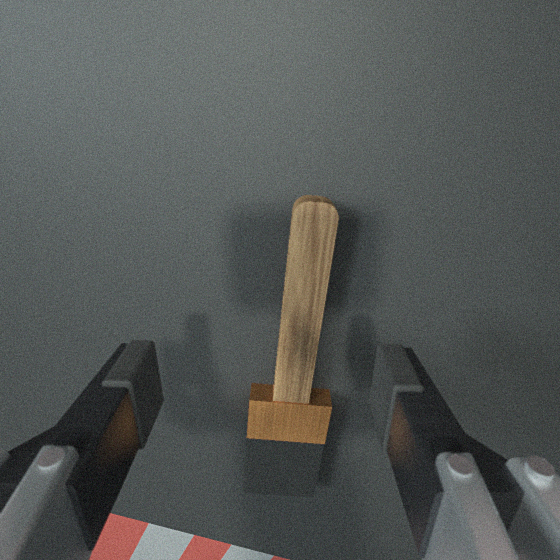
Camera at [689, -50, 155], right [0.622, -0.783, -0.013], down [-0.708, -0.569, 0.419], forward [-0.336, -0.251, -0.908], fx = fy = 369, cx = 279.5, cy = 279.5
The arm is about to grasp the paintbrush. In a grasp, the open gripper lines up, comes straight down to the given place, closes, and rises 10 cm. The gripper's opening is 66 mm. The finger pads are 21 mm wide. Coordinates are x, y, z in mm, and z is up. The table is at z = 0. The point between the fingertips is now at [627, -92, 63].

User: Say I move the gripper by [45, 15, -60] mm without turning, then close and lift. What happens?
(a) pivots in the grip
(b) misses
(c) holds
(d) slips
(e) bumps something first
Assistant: c

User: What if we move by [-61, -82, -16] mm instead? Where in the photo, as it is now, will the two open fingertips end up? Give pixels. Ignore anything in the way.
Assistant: [257, 522] and [400, 525]

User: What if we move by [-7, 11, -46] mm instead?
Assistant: [163, 298] and [319, 301]

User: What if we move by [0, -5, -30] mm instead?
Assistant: [195, 328] and [365, 331]

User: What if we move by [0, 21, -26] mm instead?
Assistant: [132, 296] and [315, 299]

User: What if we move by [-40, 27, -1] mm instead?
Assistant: [29, 403] and [228, 407]

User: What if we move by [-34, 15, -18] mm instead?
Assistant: [94, 378] and [269, 381]

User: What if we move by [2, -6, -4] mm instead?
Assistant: [182, 369] and [387, 373]

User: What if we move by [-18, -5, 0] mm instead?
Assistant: [146, 413] and [346, 416]
